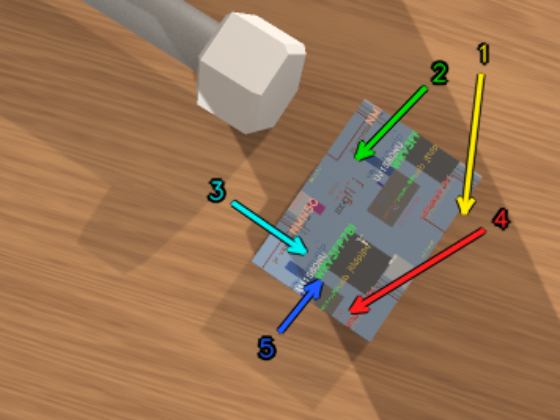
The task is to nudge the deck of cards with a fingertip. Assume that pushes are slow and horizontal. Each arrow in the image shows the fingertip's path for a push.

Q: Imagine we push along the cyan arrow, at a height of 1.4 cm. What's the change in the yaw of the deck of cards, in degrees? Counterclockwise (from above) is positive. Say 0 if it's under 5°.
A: 18
